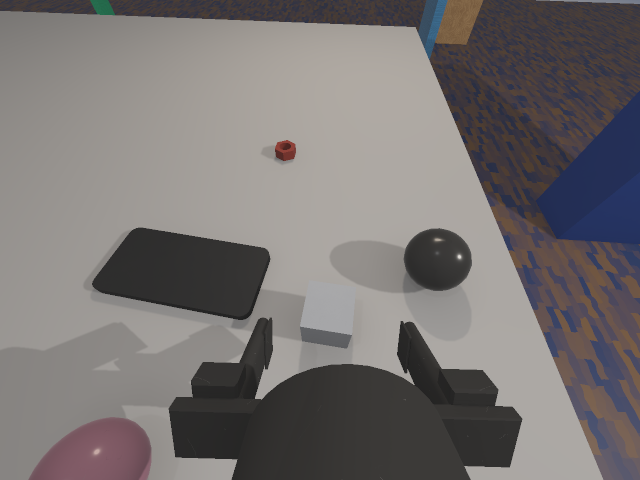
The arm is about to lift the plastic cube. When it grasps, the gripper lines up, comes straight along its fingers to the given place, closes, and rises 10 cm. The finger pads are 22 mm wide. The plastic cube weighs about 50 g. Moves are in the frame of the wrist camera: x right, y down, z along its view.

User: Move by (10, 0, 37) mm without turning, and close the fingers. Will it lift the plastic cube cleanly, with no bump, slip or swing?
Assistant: No

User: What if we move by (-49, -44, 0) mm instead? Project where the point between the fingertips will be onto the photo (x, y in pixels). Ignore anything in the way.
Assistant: (251, 260)

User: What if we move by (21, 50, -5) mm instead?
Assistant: (373, 428)
